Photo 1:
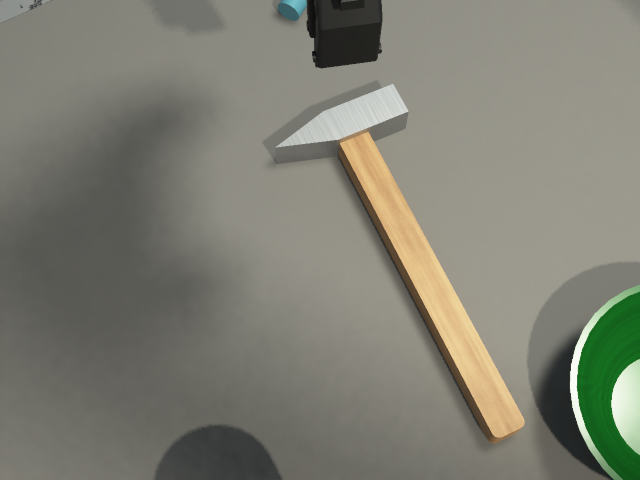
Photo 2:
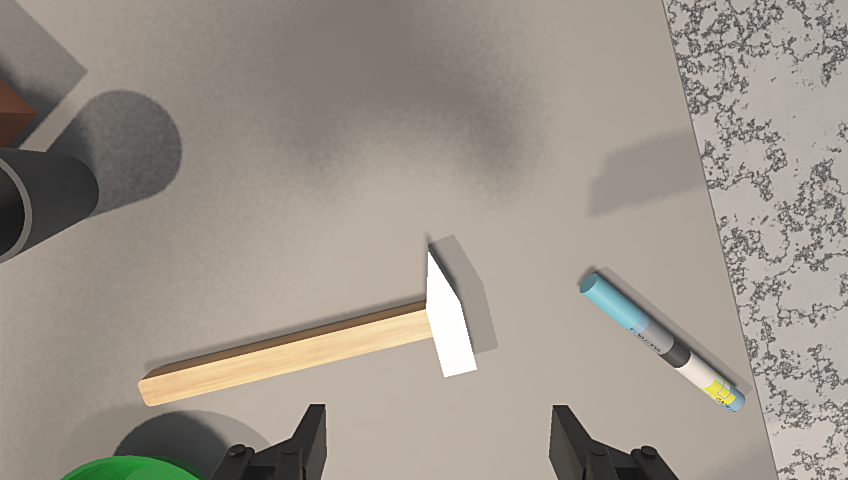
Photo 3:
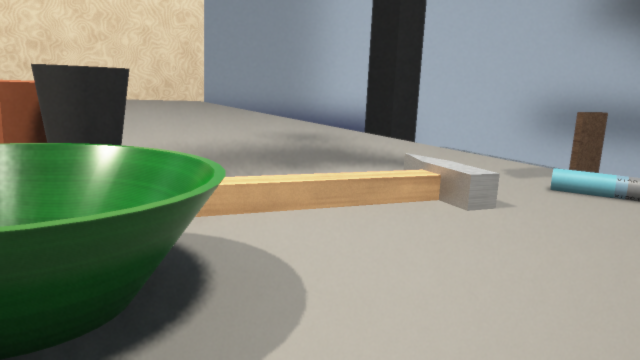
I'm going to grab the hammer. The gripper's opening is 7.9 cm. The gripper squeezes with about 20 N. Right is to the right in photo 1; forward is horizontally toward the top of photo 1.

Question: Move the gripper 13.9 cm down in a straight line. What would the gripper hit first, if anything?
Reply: Nothing
